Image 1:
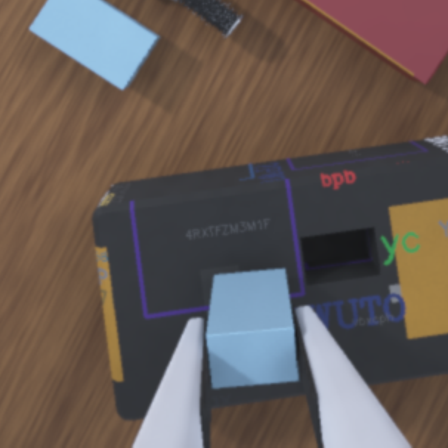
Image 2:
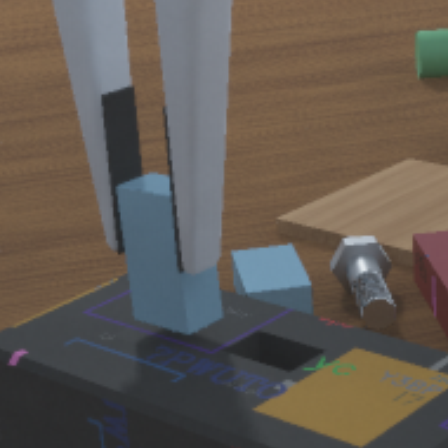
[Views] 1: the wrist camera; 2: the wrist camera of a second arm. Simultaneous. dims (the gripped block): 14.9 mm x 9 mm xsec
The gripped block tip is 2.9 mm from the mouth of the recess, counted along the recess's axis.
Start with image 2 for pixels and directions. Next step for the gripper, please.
Twist the gripped block 2.0 degrees counterclockwise, as seen from its back end. Move the gripped block 17.1 mm right and 11.3 mm towards the camera. Then push it straight in.
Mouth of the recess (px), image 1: (340, 256)
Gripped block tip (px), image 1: (251, 292)
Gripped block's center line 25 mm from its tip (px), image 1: (252, 353)
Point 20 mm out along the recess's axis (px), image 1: (360, 293)
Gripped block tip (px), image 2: (178, 319)
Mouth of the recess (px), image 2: (273, 350)
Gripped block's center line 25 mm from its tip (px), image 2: (162, 193)
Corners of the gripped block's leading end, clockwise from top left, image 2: (134, 319), (168, 303), (223, 318), (189, 335)
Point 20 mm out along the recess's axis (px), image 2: (266, 247)
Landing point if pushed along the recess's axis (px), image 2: (179, 333)
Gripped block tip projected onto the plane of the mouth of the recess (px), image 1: (251, 287)
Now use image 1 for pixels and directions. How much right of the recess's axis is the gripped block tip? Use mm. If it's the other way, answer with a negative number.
-20.5
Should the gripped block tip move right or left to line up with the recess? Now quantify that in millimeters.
Right, 20.5 mm
